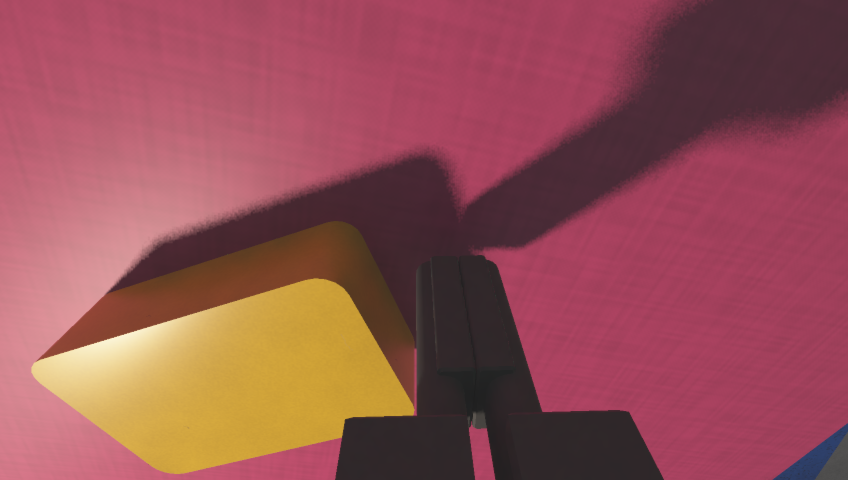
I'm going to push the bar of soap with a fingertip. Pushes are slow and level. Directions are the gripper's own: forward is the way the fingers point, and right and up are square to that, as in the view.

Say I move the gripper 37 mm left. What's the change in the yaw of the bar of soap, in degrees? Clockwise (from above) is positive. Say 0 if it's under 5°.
-13

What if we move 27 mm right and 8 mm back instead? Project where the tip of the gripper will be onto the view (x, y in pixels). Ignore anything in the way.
[561, 299]

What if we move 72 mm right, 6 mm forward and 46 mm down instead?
[653, 369]
